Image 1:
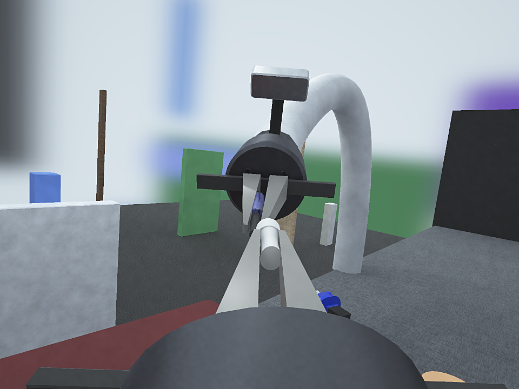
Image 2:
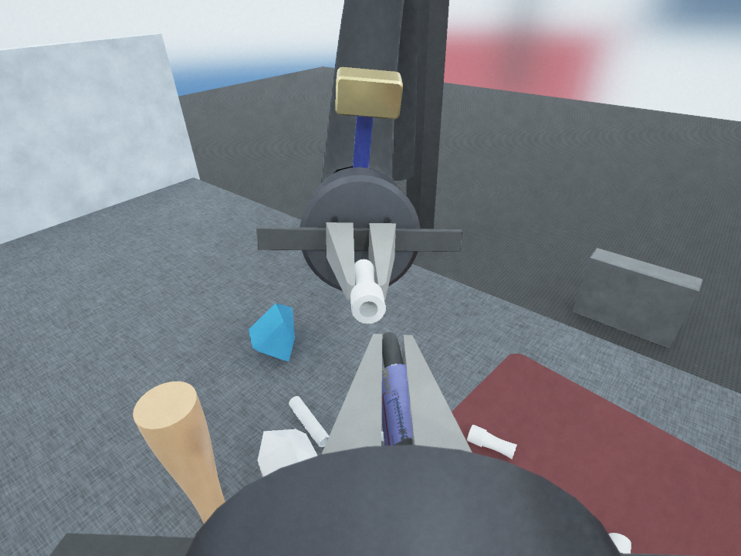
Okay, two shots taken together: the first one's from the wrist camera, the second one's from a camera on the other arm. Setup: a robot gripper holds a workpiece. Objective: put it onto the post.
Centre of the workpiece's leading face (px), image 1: (267, 229)
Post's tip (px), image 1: (254, 234)
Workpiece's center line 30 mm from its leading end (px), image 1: (270, 251)
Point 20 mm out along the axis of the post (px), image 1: (253, 250)
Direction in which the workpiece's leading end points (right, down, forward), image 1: [-0.03, -0.28, 0.96]
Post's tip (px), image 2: (389, 339)
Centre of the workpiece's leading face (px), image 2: (368, 309)
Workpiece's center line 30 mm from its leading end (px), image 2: (364, 278)
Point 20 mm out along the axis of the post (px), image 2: (384, 318)
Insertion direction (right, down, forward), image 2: [0.07, 0.38, -0.92]
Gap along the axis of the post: 9.5 mm
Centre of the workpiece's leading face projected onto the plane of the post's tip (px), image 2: (369, 319)
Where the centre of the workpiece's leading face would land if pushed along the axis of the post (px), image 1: (267, 222)
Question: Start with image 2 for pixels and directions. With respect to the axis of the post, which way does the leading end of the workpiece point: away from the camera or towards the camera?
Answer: Away
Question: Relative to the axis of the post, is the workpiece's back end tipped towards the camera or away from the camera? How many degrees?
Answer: Towards, 5°
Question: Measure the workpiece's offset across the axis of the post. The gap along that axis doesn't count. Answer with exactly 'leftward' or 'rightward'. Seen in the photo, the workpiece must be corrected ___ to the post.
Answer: rightward
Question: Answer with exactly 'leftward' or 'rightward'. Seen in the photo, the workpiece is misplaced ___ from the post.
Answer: leftward
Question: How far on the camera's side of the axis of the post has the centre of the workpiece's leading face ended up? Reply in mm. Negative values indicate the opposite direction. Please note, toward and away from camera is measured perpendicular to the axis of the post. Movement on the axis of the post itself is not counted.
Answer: 10.5
